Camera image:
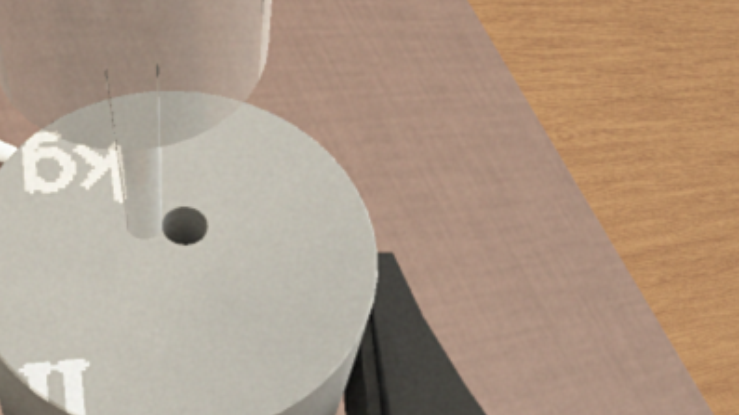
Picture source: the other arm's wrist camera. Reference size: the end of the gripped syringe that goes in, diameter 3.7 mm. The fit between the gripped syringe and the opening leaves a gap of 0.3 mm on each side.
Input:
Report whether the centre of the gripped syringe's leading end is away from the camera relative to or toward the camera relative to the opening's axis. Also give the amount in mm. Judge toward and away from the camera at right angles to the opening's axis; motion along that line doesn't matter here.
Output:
Toward, 7 mm
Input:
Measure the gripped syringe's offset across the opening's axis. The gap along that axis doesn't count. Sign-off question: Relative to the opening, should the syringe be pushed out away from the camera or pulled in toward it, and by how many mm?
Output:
Out away from the camera, 7 mm
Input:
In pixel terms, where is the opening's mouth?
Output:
x=184, y=225
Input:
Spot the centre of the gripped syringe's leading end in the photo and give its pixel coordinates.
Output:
x=144, y=224
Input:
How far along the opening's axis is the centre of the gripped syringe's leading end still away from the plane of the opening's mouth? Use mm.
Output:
11 mm
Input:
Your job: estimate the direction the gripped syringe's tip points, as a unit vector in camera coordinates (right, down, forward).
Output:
[0.03, 0.48, 0.88]
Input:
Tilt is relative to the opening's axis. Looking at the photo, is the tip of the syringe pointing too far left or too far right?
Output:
It's pointing too far right.
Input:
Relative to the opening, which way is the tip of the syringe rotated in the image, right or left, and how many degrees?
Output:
Right, 2.1 degrees
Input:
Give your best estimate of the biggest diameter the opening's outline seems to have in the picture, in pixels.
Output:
46 px
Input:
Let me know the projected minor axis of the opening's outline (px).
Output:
38 px
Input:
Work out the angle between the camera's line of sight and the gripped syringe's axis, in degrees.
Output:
35.0°
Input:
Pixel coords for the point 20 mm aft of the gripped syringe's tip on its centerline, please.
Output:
x=130, y=53
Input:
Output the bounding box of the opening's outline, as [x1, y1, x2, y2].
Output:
[161, 206, 208, 245]
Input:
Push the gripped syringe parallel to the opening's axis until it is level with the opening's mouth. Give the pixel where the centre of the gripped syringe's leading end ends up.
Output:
x=144, y=293
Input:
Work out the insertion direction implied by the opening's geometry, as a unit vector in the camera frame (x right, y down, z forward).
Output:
[-0.01, 0.47, 0.88]
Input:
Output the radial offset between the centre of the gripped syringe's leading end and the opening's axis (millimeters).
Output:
8 mm
